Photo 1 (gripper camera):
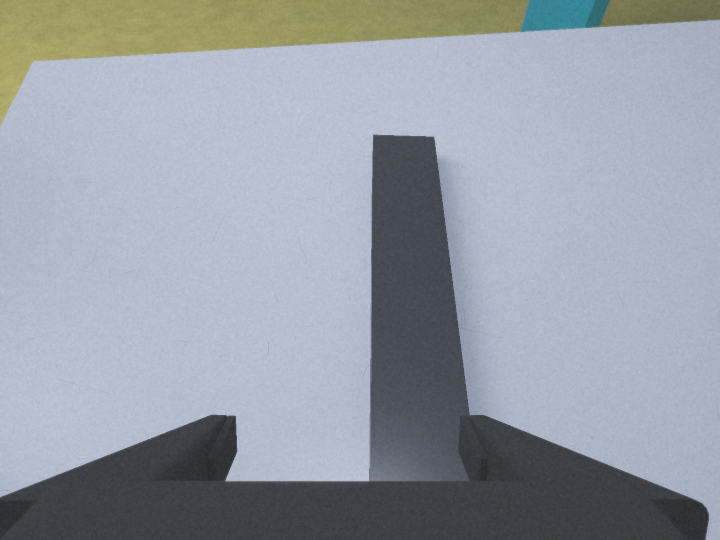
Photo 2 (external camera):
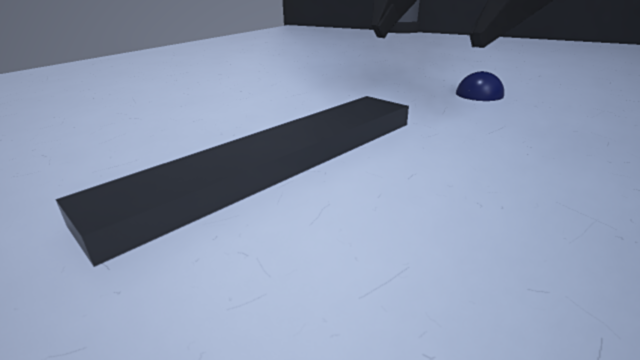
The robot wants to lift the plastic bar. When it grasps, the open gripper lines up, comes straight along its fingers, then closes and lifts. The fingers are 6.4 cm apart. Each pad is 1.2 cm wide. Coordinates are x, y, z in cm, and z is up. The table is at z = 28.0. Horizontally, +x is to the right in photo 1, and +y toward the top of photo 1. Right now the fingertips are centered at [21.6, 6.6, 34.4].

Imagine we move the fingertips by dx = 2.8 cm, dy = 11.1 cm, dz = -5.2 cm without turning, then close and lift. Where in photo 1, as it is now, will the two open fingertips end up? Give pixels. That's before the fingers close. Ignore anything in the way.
[343, 257] and [466, 258]

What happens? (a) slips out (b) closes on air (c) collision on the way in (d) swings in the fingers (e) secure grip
e
